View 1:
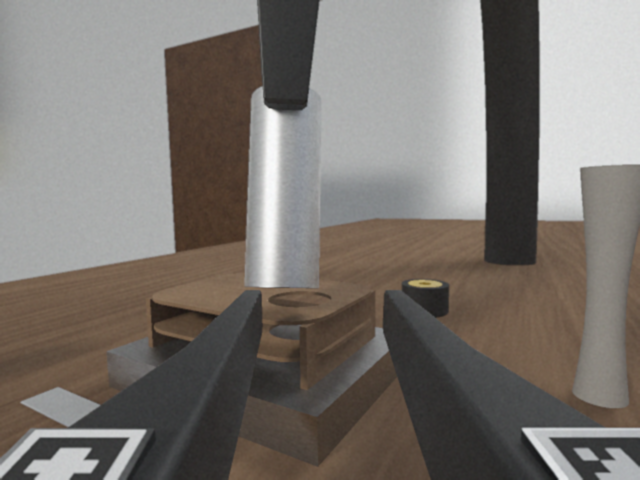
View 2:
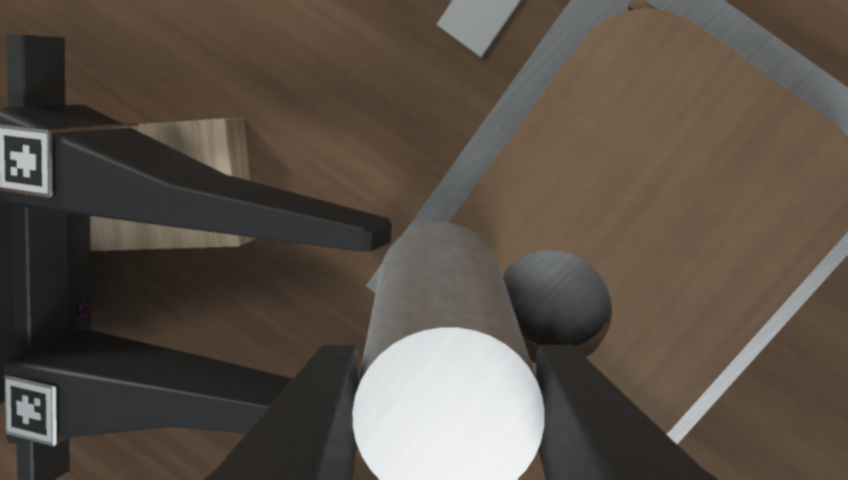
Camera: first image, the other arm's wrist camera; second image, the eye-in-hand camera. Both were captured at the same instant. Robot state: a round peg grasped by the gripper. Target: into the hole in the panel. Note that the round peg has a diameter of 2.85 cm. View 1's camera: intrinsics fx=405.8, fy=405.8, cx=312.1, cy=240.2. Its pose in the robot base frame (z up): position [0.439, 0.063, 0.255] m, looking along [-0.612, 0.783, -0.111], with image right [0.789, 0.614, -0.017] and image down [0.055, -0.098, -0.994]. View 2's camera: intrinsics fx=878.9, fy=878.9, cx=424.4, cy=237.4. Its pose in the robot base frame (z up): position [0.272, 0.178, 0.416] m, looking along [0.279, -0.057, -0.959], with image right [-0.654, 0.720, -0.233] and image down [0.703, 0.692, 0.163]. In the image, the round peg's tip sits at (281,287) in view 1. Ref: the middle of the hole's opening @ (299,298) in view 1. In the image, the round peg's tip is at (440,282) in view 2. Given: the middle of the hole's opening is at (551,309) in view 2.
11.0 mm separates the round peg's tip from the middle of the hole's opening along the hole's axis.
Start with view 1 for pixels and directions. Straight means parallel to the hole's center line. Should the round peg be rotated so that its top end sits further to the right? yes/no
no
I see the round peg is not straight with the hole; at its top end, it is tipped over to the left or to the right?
It is tipped to the right.
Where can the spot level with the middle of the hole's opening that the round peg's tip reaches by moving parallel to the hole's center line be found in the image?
(282,315)
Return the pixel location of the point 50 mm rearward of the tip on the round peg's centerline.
(285,162)
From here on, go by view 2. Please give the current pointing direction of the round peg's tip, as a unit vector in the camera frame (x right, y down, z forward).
[0.00, -0.22, 0.98]
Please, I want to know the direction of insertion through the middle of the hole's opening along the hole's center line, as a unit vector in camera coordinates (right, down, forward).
[0.23, -0.16, 0.96]
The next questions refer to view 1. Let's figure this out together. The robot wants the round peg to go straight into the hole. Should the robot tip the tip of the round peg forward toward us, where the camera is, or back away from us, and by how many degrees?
Back away from us, 13.5 degrees.
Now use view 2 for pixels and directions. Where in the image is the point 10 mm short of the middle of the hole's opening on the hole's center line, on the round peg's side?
(546,319)
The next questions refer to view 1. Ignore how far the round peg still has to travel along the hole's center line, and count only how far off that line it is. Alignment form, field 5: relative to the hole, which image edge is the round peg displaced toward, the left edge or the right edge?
Left edge
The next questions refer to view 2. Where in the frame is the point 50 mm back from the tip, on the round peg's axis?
(444,357)
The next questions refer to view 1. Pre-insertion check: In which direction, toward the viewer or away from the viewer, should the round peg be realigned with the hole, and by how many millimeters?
Away from the viewer, 25 mm
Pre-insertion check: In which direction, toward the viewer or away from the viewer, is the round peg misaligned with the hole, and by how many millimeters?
Toward the viewer, 25 mm
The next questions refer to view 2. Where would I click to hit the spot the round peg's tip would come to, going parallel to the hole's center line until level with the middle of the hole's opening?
(449,272)
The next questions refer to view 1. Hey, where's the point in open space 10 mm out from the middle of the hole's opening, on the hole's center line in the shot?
(299,276)
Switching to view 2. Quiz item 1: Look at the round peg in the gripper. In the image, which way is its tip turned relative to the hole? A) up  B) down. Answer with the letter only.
A
